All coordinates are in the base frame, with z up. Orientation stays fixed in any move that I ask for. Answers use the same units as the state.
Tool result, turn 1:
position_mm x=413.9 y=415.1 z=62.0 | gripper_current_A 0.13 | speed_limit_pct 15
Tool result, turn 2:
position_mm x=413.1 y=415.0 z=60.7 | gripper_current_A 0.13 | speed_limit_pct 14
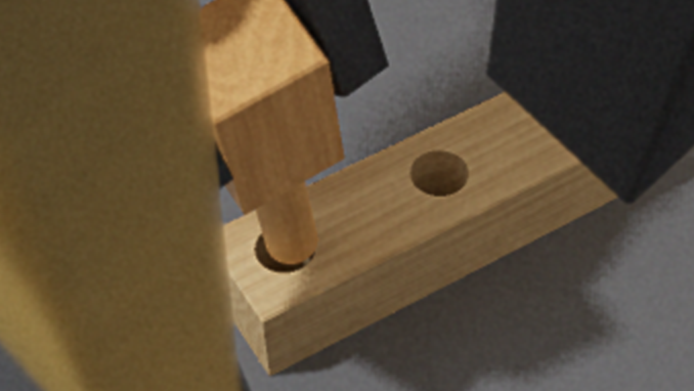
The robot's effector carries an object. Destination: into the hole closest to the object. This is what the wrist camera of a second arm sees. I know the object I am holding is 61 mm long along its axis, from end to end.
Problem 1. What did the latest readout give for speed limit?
14%
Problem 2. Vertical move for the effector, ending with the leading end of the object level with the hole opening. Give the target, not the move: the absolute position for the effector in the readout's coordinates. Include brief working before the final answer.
Now at x=413.1 y=415.0 z=60.7
Move by x=0.0 y=0.0 z=-2.1
x: 413.1 + 0.0 = 413.1
y: 415.0 + 0.0 = 415.0
z: 60.7 - 2.1 = 58.6
Final answer: x=413.1 y=415.0 z=58.6
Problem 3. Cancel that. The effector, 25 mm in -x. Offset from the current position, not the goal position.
x=-25.0 y=0.0 z=0.0
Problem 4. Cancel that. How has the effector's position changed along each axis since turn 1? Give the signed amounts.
x=-0.8 y=-0.1 z=-1.3
